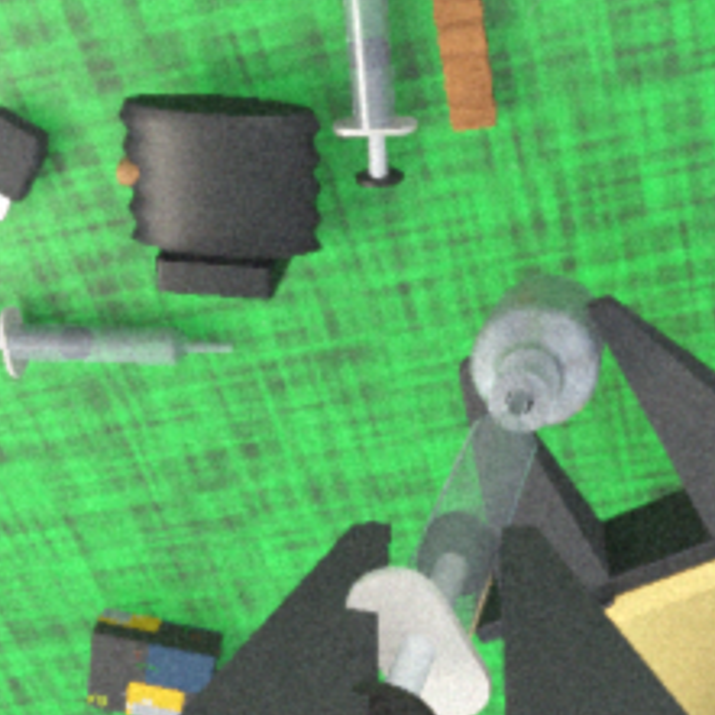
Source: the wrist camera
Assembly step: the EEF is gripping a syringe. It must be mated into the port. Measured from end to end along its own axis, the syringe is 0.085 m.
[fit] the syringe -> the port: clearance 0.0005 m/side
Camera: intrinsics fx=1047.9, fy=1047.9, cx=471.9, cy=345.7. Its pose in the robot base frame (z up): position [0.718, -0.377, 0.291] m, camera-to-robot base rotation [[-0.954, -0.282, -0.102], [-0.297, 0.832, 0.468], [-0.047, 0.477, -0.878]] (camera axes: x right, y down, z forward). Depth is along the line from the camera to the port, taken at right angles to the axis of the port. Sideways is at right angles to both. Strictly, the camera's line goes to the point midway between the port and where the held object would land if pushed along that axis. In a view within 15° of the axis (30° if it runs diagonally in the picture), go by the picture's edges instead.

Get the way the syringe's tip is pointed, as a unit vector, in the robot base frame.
[-0.19, 0.01, -0.98]

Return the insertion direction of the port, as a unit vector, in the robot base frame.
[-0.18, 0.17, -0.97]

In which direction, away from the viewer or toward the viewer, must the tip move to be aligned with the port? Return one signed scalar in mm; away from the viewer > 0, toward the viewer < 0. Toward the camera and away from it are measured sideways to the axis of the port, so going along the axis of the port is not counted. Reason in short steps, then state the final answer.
Tip at (520, 396), port at (519, 402)
Gap along the axis ≈ 0.4 mm
Pushed straight in, it lands at (520, 395)
Its miss has a component of 7.2 px toward the viewer
Scale that way ≈ 5.06 px/mm
Offset = 7.2 / 5.06 = 1.4 mm
Answer: +1.4

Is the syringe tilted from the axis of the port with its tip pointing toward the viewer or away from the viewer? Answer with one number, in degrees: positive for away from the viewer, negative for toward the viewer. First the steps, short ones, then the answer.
Tip at (520, 396)
50 mm back along its center line: (456, 554)
If it were straight, that would be at (474, 509)
The difference has a component of 50.3 px away from the viewer
At about 6.34 px/mm, that's 50.3 / 6.34 = 7.9 mm
Its tail end leans asin(7.9 / 50) = 9° that way, so its tip points toward the viewer
Answer: -9

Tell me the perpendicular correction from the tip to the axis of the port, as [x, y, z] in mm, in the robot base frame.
[-0.2, 1.4, 0.3]
